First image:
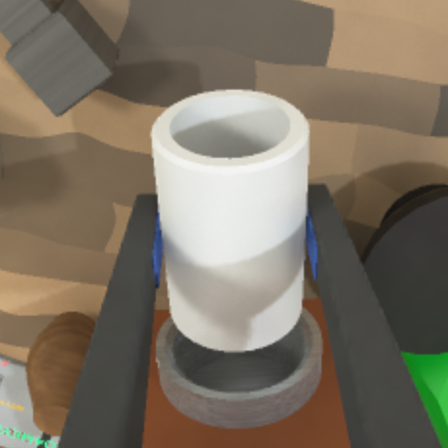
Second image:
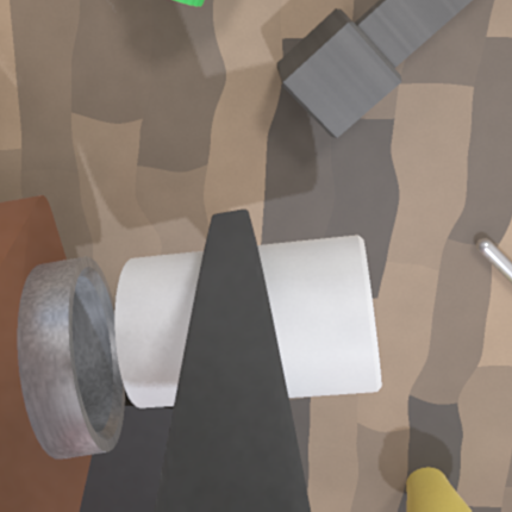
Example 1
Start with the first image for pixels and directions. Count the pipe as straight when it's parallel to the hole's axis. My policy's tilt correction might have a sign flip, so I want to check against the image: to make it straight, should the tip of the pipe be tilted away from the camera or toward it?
The tip should be tilted toward the camera.
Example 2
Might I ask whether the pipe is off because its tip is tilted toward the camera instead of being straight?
No
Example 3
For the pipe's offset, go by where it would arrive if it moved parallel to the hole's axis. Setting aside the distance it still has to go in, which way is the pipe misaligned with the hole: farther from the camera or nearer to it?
Farther
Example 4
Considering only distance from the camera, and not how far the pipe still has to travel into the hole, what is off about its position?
It is too far from the camera
